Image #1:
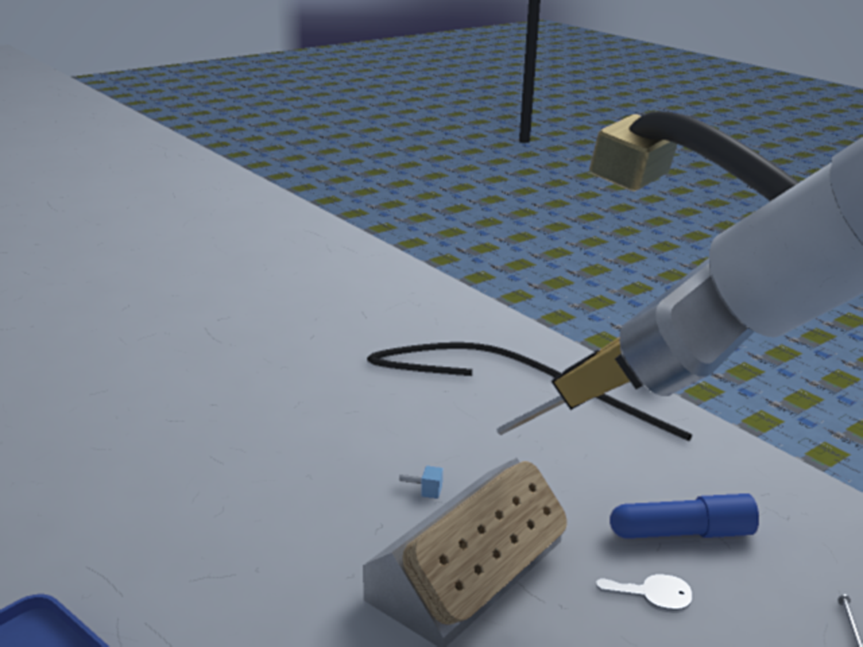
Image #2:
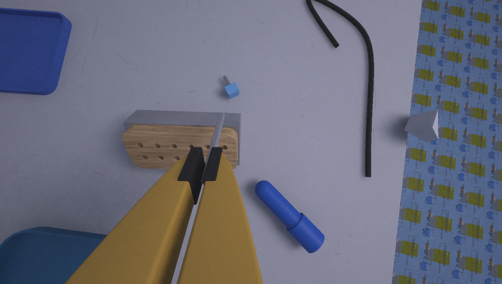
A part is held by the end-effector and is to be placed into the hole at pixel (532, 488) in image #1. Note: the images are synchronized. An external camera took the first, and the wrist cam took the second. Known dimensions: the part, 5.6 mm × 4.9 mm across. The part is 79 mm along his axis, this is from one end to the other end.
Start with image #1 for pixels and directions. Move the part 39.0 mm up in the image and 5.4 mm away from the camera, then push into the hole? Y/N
No. That move goes the wrong way. Roll the part 2.2° clockwise, as seen from its rear end. Shift the part 39.0 mm down in the image and 5.4 mm away from the camera. Then push it straight in.
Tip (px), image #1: (499, 431)
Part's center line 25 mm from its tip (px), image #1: (526, 417)
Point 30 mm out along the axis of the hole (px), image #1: (566, 473)
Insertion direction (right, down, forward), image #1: [-0.57, 0.41, 0.71]
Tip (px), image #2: (222, 114)
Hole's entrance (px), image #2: (224, 148)
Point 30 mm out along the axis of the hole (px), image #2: (220, 168)
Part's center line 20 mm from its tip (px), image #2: (219, 126)
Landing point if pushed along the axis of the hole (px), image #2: (222, 113)
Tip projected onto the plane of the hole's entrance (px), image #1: (498, 432)
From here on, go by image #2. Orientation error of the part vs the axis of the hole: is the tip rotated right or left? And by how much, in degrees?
0.1° left
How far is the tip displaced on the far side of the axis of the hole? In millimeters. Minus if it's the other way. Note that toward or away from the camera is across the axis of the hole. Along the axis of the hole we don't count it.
-38.3
